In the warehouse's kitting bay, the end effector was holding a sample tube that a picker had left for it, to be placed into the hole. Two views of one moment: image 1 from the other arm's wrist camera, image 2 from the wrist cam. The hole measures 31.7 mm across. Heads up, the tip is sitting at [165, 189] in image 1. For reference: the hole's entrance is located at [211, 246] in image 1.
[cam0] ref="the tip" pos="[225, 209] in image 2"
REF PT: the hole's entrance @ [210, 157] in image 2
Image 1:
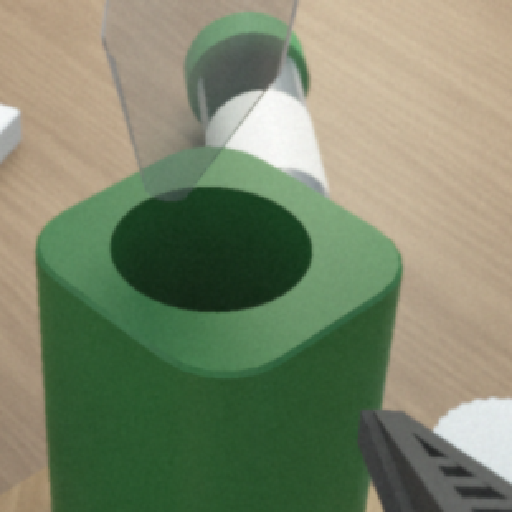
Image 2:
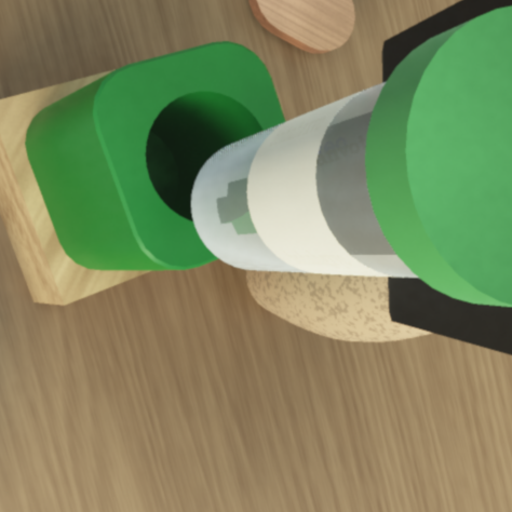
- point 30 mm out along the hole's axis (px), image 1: [217, 79]
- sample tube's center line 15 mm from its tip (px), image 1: [181, 106]
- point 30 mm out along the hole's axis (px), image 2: [268, 144]
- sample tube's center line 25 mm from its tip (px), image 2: [256, 204]
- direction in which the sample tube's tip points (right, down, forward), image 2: [-0.42, 0.03, 0.91]
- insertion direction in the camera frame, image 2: [-0.57, 0.04, 0.82]
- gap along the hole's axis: 3.1 mm
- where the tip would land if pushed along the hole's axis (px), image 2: [220, 210]
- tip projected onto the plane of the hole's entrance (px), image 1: [165, 205]

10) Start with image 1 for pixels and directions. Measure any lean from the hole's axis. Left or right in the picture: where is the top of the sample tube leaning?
Right

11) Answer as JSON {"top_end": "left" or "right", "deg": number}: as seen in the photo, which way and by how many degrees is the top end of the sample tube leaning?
{"top_end": "right", "deg": 8}

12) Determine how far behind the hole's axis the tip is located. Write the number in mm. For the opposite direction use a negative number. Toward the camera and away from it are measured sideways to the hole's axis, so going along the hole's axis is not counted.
10.4

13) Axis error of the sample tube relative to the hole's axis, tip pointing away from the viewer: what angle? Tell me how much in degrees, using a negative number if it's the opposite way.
-5
